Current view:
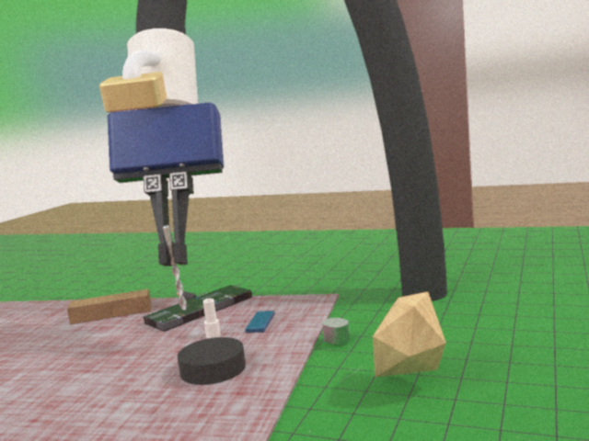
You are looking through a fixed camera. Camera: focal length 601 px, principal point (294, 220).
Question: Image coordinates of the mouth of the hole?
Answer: (208, 300)
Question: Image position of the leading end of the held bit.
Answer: (183, 308)
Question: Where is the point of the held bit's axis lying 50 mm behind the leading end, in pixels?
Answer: (173, 259)
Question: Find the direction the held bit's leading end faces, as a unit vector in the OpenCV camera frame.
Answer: [0.15, 0.96, 0.25]
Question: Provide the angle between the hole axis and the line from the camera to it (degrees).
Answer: 72 degrees
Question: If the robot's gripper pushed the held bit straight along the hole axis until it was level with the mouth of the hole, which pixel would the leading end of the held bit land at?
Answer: (183, 308)
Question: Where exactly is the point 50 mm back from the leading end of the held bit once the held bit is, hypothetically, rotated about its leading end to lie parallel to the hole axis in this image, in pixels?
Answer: (176, 258)
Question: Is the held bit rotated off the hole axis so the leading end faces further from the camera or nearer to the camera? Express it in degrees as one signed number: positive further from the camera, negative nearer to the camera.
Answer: 2
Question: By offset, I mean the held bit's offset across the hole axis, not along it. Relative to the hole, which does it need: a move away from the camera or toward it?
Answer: away
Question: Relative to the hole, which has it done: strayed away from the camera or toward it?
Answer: toward
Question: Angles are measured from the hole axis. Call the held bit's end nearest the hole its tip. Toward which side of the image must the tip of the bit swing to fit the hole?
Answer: Left
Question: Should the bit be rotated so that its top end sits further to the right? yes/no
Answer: yes
